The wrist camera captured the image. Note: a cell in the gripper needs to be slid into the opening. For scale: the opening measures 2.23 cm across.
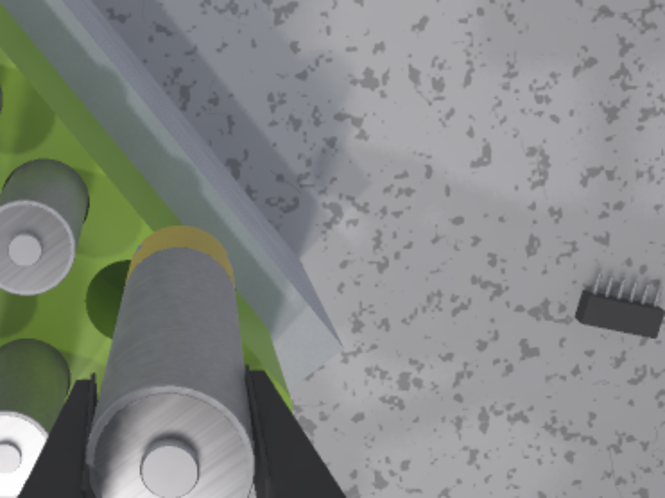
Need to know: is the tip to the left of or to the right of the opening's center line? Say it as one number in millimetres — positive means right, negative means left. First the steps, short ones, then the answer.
Tip at (180, 275), opening at (129, 301)
Gap along the axis ≈ 42.4 mm
Pushed straight in, it lands at (174, 213)
Its miss has a component of 46.5 px right
Scale that way ≈ 3.96 px/mm
Offset = 46.5 / 3.96 = 11.7 mm
Answer: 11.7

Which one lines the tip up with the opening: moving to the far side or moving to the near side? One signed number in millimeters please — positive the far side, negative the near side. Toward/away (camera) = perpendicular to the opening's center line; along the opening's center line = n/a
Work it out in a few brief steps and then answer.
Tip at (180, 275), opening at (129, 301)
Gap along the axis ≈ 42.4 mm
Pushed straight in, it lands at (174, 213)
Its miss has a component of 87.3 px to the near side
Scale that way ≈ 3.79 px/mm
Offset = 87.3 / 3.79 = 23.0 mm
Answer: 23.0

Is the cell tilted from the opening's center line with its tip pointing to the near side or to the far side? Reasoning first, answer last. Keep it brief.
Tip at (180, 275)
50 mm back along its center line: (174, 390)
If it were straight, that would be at (193, 399)
The difference has a component of 8.9 px to the near side
At about 6.4 px/mm, that's 8.9 / 6.4 = 1.4 mm
Its tail end leans asin(1.4 / 50) = 2° that way, so its tip points to the far side
Answer: Far side

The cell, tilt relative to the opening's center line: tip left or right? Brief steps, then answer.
Tip at (180, 275)
50 mm back along its center line: (174, 390)
If it were straight, that would be at (193, 399)
The difference has a component of 19.5 px left
At about 6.86 px/mm, that's 19.5 / 6.86 = 2.8 mm
Its tail end leans asin(2.8 / 50) = 3° that way, so its tip points right
Answer: Right

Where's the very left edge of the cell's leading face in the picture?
(129, 274)

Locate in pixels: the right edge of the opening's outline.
(172, 301)

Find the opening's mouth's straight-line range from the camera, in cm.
22.8 cm

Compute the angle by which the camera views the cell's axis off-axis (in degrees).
19°
